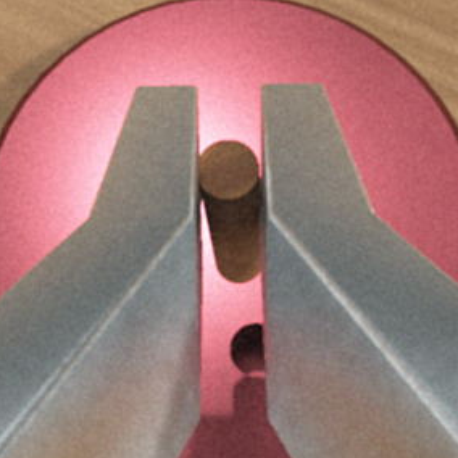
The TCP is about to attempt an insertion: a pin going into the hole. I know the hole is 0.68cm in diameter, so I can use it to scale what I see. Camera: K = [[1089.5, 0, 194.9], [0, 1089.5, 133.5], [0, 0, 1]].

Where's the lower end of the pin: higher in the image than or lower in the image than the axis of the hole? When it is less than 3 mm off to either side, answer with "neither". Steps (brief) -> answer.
Leading end at (239, 259), hole at (256, 349)
Gap along the axis ≈ 27.6 mm
Pushed straight in, it lands at (238, 317)
Its miss has a component of 32.1 px toward the top of the picture
Scale that way ≈ 7.89 px/mm
Offset = 32.1 / 7.89 = 4.1 mm
Answer: higher
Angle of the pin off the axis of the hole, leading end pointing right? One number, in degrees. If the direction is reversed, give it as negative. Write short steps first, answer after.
Leading end at (239, 259)
20 mm back along its center line: (231, 198)
If it were straight, that would be at (239, 198)
The difference has a component of 8.4 px left
At about 11.56 px/mm, that's 8.4 / 11.56 = 0.7 mm
Its rear end leans asin(0.7 / 20) = 2° that way, so its leading end points right
Answer: +2
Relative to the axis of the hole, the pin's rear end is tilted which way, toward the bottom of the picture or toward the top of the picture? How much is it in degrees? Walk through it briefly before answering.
Leading end at (239, 259)
20 mm back along its center line: (231, 198)
If it were straight, that would be at (239, 198)
The difference has a component of 0.7 px toward the top of the picture
At about 10.98 px/mm, that's 0.7 / 10.98 = 0.1 mm
Its rear end leans asin(0.1 / 20) = 0° that way
Answer: 0°
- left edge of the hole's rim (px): (229, 349)
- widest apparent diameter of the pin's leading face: 49 px
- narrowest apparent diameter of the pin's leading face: 47 px
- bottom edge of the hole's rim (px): (257, 376)
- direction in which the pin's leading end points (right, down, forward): [0.07, 0.37, 0.92]
